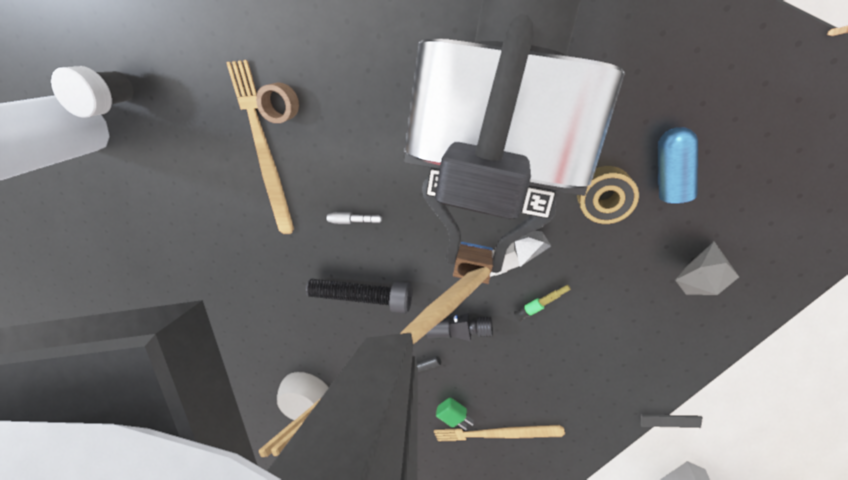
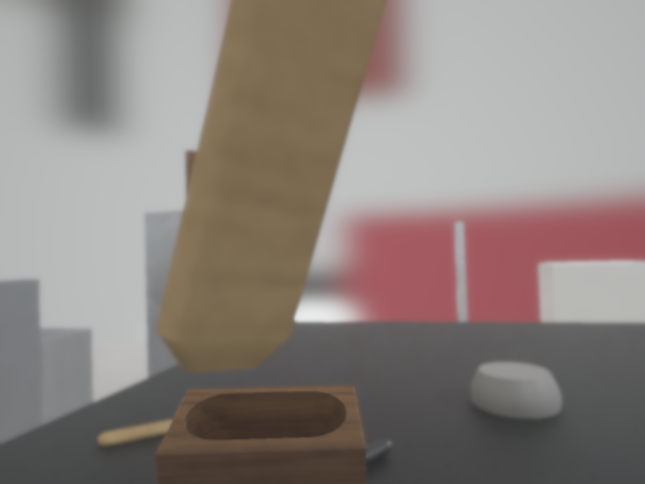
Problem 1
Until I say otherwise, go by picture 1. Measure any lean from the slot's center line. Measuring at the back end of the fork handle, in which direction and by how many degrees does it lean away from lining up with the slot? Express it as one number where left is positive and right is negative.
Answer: +17°
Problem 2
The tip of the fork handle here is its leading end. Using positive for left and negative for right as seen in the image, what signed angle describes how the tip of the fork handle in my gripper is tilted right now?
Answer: -17°
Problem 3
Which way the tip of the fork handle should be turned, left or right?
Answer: It should be turned to the left.
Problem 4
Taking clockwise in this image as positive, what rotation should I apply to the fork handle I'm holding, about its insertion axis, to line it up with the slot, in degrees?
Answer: +35°
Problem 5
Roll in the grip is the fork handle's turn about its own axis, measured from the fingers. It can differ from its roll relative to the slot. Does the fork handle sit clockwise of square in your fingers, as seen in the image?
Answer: No
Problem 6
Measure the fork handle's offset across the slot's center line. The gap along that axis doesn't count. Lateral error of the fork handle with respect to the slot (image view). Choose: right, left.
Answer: Right
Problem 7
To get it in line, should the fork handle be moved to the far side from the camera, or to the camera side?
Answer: To the far side from the camera, 3 mm.
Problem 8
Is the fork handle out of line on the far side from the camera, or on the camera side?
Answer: On the camera side, 3 mm.
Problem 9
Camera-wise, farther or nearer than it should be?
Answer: Nearer
